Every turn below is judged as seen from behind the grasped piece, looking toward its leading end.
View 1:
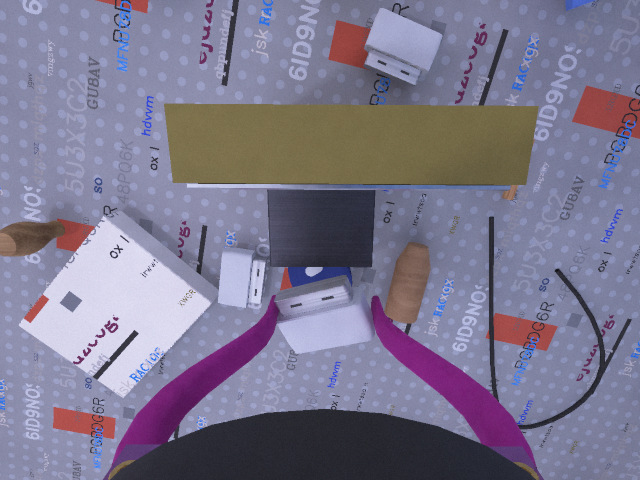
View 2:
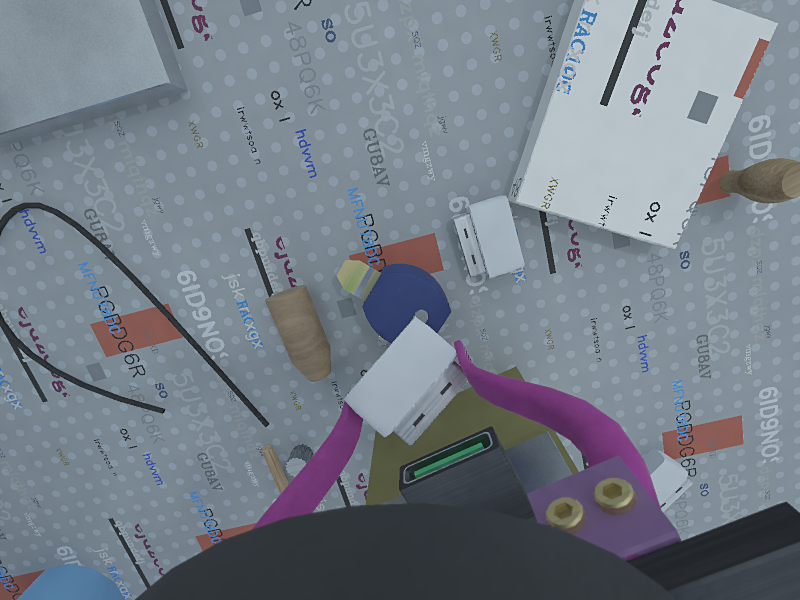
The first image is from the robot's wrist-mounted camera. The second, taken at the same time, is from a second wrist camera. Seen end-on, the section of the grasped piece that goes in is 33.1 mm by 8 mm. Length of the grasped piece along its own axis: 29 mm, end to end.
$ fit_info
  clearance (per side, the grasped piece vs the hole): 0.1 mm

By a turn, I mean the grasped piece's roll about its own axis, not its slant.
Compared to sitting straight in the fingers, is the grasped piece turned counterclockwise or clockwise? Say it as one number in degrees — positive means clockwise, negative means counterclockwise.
-9
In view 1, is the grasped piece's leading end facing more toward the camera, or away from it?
toward
